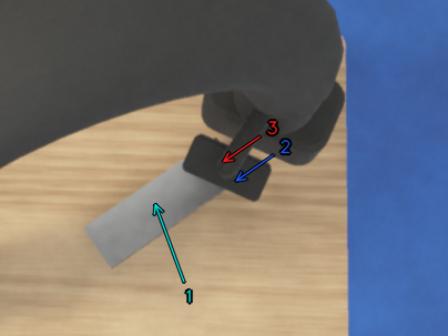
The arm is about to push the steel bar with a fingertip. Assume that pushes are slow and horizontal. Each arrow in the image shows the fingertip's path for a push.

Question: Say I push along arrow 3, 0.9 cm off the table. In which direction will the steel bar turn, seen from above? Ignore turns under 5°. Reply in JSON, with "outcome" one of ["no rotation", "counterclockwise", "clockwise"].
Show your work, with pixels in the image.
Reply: The push goes from (259, 136) to (223, 161).
In the image, it goes mostly left.
The center of mass is at (164, 203).
The push's line passes through the center of mass.
Pushing left, through the center of mass, slides it with almost no turn.
Answer: {"outcome": "no rotation"}
